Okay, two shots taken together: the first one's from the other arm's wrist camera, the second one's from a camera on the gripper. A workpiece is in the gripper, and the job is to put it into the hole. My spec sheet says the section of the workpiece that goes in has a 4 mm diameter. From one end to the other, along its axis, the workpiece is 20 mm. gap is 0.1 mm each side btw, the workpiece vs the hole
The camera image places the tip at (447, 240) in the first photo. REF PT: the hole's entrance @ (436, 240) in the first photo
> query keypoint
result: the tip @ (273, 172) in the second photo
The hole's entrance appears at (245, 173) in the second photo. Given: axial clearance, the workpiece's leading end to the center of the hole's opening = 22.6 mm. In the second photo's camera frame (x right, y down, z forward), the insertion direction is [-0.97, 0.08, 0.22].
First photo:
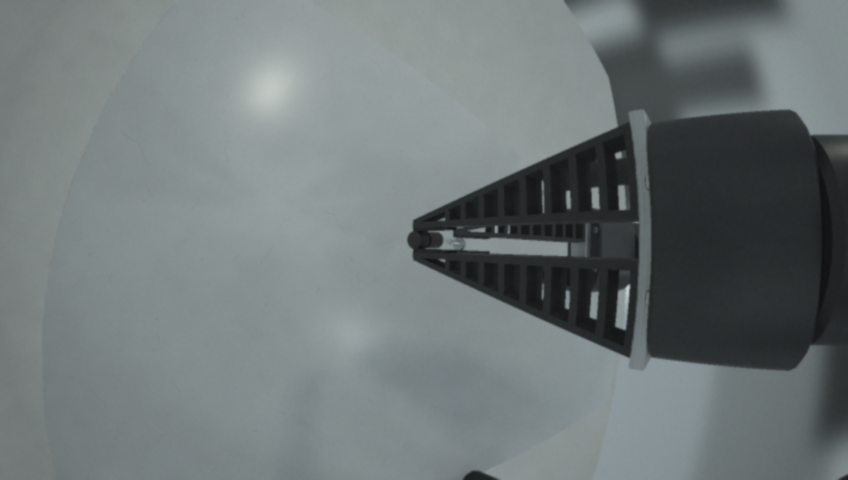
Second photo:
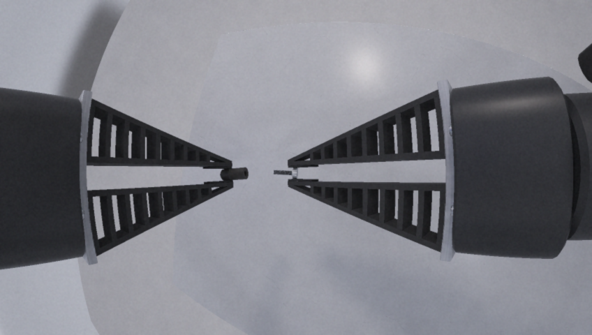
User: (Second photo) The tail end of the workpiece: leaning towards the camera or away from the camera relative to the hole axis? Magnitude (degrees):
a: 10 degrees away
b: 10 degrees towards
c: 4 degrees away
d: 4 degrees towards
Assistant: c
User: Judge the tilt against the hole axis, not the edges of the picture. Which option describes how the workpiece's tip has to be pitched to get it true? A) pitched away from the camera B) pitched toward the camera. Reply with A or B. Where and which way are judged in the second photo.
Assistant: A
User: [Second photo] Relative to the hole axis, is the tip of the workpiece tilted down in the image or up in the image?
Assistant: Up
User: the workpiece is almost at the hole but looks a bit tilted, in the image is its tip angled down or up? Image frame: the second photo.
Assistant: its tip is angled up.
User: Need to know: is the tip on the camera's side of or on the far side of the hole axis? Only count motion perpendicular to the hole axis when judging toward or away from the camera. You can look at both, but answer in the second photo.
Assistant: Far side
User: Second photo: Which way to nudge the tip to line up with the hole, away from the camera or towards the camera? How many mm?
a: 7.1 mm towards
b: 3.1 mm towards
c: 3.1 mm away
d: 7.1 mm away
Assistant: a
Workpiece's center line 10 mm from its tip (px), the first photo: (454, 242)
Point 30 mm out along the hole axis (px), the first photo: (461, 240)
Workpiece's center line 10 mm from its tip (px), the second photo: (285, 172)
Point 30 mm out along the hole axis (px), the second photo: (279, 170)
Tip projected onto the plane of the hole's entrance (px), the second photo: (249, 173)
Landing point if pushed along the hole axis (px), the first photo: (427, 241)
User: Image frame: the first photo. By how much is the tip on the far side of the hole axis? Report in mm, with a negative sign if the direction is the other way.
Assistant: +7.1
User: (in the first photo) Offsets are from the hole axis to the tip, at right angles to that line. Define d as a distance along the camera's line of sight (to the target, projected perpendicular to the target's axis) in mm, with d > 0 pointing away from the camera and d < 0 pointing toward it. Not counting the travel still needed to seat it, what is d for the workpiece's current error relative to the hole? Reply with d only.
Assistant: 7.1
